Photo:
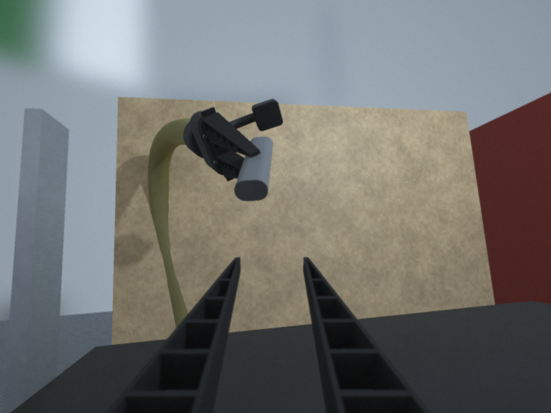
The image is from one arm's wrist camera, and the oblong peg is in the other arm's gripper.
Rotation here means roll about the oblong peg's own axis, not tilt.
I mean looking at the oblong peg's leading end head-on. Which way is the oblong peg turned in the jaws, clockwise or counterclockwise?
clockwise

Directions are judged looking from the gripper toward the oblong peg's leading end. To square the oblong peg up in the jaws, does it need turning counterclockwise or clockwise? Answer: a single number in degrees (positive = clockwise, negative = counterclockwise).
12
